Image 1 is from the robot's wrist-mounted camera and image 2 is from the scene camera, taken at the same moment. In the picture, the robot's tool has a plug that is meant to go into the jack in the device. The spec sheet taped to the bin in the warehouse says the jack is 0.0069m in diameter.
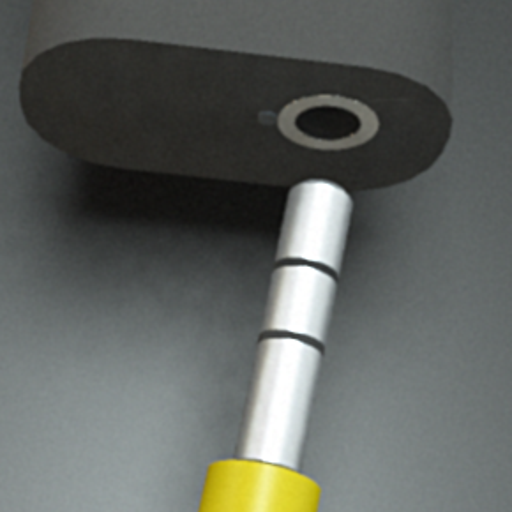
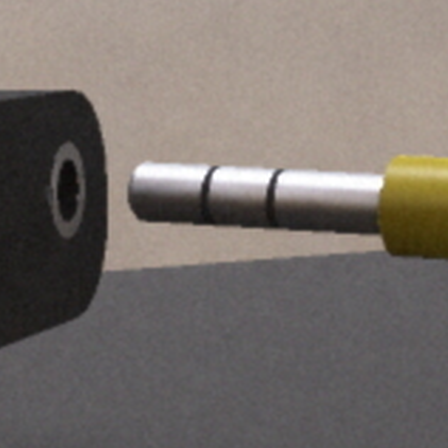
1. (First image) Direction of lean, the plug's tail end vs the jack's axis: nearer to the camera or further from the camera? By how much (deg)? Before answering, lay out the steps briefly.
If it were straight, the plug would be seen about 61° from end-on
It's seen about 63° from end-on
Its tail end leans 63 - 61 = 2° further from the camera, so its tip points nearer to the camera
Final answer: 2 degrees further
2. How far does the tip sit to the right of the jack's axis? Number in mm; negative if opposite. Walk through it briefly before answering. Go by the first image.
Tip at [322, 190], jack at [327, 123]
Gap along the axis ≈ 7.9 mm
Pushed straight in, it lands at [325, 123]
Its miss has a component of 2.4 px to the left
Scale that way ≈ 9.76 px/mm
Offset = 2.4 / 9.76 = 0.2 mm
Final answer: -0.2
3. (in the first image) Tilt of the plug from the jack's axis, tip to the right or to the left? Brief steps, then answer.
Tip at [322, 190]
30 mm back along its center line: [264, 480]
If it were straight, that would be at [308, 483]
The difference has a component of 45.1 px to the left
At about 11.12 px/mm, that's 45.1 / 11.12 = 4.1 mm
Its tail end leans asin(4.1 / 30) = 8° that way, so its tip points to the right
Final answer: right
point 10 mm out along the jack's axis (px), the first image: [324, 209]
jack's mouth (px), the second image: [67, 190]
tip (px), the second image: [136, 191]
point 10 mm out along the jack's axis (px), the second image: [155, 190]
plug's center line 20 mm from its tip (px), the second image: [308, 201]
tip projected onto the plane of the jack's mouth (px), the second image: [67, 191]
